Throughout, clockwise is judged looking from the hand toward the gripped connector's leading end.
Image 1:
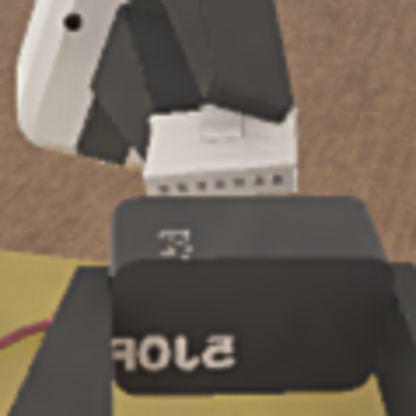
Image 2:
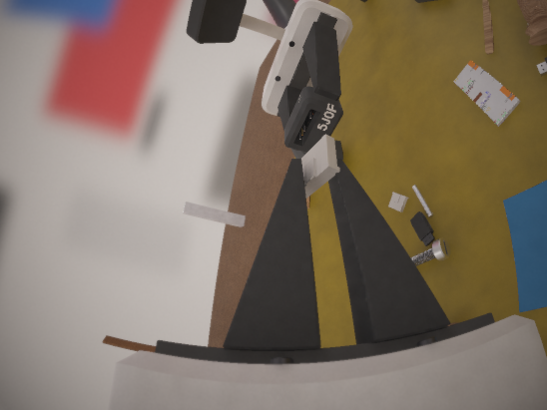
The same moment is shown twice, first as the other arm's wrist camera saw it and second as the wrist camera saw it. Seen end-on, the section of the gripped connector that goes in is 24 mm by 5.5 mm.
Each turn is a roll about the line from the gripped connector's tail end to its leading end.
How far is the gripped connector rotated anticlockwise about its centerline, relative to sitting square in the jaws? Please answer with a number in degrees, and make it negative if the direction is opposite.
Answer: -29
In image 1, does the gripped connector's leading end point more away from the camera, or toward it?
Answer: Toward
